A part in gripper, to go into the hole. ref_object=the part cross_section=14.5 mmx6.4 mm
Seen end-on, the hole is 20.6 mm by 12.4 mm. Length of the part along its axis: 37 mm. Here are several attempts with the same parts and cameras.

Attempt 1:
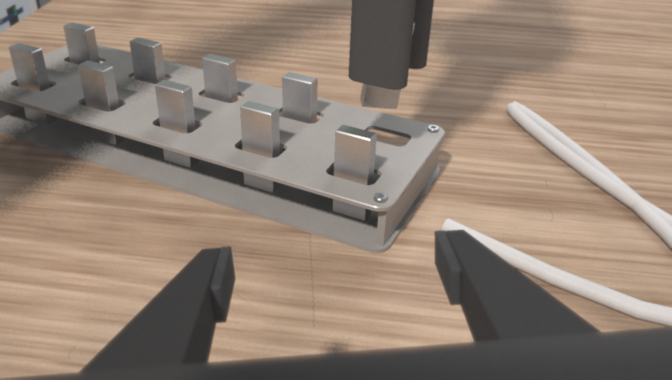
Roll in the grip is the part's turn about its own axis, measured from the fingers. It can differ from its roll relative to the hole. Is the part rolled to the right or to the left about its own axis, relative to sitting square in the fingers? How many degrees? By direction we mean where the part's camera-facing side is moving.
Right, 31°
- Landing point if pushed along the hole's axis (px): (375, 140)

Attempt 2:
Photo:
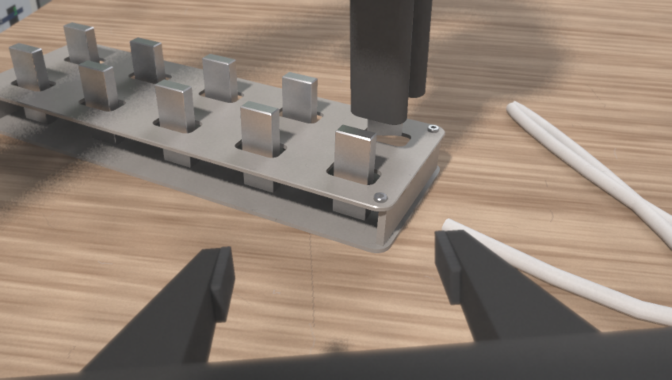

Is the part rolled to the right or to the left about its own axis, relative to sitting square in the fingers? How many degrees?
Right, 21°
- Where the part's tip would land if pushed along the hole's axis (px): (383, 138)

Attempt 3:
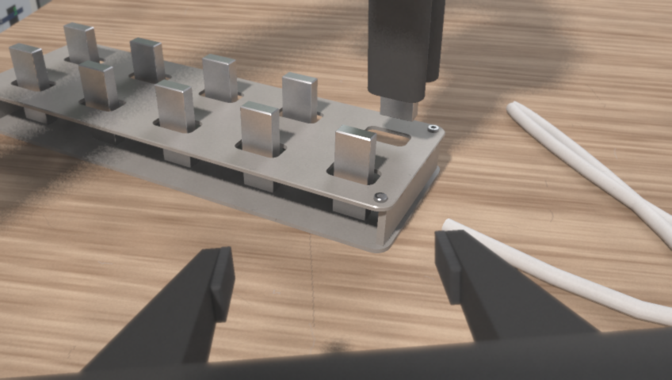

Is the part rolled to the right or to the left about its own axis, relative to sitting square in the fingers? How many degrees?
0°
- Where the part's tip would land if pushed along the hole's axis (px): (396, 137)

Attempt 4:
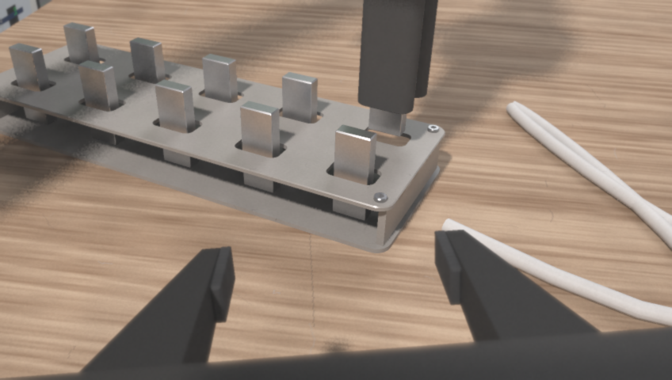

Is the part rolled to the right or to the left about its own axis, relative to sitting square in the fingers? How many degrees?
0°
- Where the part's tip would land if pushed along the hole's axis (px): (386, 135)
